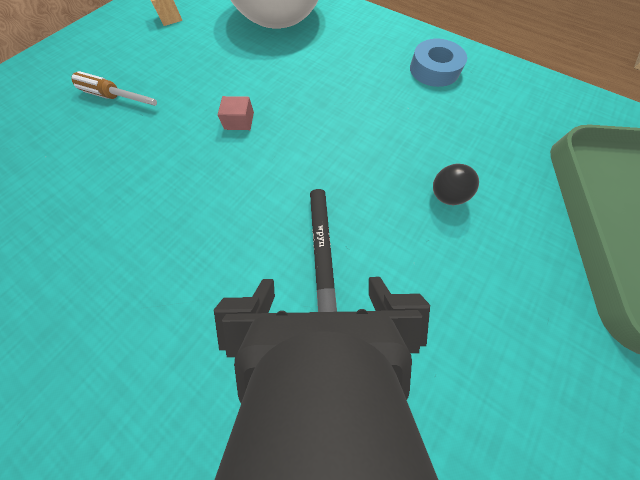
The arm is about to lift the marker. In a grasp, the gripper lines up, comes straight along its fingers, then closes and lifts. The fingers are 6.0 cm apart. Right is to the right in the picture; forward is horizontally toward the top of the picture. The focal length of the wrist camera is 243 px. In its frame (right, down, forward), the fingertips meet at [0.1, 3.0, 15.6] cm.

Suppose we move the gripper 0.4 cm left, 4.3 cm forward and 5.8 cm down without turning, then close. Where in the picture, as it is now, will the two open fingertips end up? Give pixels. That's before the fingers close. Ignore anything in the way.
[285, 252] and [349, 251]

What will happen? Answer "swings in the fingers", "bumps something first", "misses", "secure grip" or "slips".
secure grip
